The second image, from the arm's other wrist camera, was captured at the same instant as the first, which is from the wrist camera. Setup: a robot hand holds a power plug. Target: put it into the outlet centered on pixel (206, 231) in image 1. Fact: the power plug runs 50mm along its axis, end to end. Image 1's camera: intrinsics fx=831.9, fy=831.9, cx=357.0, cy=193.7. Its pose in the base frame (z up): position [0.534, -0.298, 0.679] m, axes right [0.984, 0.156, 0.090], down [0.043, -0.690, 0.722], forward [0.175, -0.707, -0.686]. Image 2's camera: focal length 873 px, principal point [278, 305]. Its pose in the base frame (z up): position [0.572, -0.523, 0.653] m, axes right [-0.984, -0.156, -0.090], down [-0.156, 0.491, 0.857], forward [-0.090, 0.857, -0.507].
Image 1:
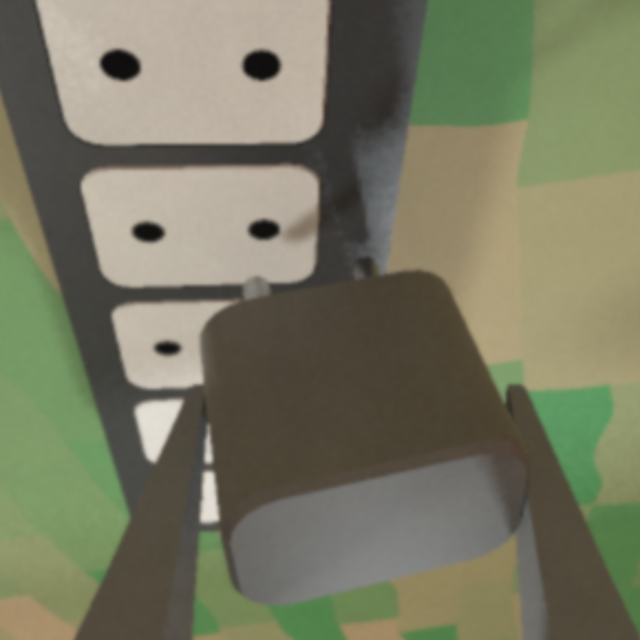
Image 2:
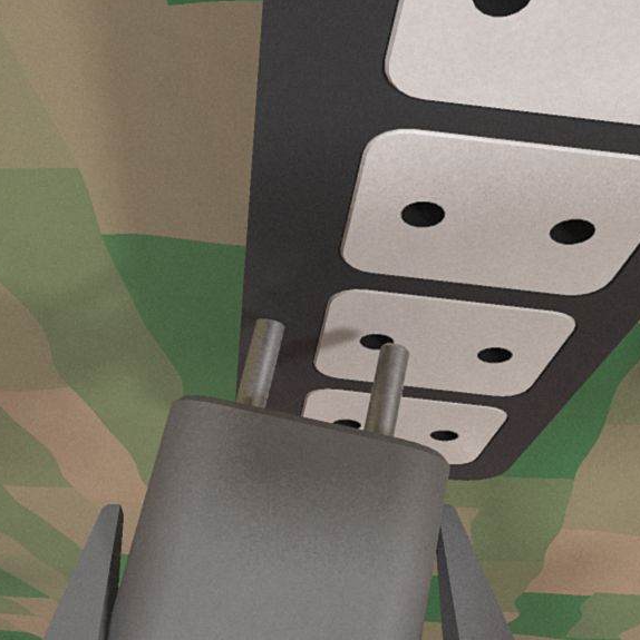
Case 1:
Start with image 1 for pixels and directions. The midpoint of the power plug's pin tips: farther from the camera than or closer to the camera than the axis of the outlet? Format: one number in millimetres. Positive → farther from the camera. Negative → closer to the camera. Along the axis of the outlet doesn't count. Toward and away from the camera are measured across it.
7

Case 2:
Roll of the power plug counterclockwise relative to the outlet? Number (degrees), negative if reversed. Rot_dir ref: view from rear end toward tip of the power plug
4.4

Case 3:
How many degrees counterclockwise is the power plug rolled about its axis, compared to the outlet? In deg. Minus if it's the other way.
4.4

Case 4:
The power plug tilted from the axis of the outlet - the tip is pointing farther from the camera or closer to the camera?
Farther

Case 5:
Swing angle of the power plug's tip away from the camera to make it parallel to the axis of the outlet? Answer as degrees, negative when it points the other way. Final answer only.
-11.0

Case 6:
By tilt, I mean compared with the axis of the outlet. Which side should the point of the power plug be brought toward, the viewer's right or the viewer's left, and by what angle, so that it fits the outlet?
The viewer's right, 7.3°

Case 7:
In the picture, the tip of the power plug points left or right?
left
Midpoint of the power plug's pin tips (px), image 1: [310, 274]
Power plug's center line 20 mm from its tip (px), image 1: [334, 358]
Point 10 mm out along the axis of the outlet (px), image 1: [204, 278]
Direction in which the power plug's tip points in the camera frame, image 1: [-0.23, -0.57, 0.79]
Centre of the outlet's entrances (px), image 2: [435, 348]
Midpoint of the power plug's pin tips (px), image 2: [332, 334]
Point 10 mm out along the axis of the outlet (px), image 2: [435, 406]
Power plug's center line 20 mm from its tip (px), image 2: [303, 464]
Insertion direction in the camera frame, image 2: [0.09, -0.86, 0.51]
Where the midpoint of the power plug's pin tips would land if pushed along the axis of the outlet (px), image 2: [334, 313]
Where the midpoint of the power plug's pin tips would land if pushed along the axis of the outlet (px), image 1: [309, 257]

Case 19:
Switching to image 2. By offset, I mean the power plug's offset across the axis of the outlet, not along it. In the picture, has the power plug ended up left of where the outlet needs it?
Yes

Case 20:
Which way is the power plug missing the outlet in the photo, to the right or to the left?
It's missing it to the left.

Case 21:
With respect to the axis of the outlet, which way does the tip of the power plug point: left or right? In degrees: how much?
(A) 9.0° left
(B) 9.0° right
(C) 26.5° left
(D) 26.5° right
B

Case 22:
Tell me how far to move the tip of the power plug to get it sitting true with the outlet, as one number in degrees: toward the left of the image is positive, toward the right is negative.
9.0°
